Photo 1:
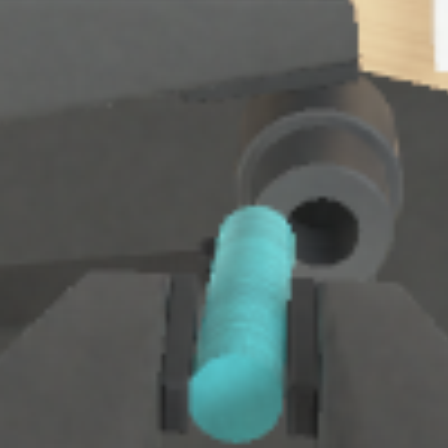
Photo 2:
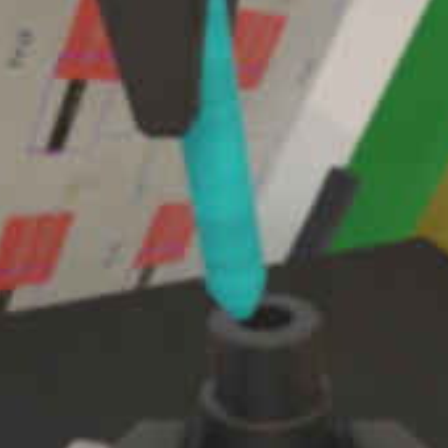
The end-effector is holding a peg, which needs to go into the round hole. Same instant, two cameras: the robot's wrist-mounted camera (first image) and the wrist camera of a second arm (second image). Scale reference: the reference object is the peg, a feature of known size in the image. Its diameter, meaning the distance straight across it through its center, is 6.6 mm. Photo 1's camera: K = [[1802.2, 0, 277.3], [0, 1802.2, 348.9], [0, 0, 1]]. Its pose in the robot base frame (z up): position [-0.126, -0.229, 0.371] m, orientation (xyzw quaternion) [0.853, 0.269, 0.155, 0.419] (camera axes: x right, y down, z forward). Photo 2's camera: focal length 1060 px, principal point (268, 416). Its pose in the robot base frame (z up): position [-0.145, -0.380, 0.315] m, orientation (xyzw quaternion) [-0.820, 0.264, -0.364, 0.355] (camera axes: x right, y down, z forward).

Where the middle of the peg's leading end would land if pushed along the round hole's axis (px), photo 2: (242, 340)
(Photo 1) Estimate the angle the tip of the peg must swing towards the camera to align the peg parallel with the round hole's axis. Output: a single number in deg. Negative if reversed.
6.2
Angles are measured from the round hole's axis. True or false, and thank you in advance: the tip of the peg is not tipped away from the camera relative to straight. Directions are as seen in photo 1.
False
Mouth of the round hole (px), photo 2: (264, 317)
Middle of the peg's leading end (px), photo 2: (241, 313)
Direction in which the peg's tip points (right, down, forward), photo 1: [0.03, -0.37, 0.93]
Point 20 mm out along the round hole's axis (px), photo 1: (326, 332)
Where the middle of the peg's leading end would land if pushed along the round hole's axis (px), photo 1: (258, 213)
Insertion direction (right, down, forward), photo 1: [0.00, -0.46, 0.89]
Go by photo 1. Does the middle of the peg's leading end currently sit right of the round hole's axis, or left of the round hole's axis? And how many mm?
Left, 6 mm
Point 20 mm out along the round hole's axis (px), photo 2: (260, 149)
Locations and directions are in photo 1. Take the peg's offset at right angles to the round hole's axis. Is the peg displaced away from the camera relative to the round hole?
No
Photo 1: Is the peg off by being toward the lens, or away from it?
Toward the lens, 2 mm.
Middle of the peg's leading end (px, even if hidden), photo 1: (257, 228)
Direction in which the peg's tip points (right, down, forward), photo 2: [0.13, 0.83, 0.54]
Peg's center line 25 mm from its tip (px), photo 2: (204, 88)
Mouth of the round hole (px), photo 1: (321, 232)
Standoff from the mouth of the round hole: 3 mm
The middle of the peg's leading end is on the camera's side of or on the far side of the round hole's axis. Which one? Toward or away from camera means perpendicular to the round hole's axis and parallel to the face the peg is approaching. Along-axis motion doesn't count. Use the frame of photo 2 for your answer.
Camera's side
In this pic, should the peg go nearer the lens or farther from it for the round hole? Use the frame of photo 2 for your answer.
Farther
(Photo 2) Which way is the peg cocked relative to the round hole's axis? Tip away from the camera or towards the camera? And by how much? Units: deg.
Away, 0.9°
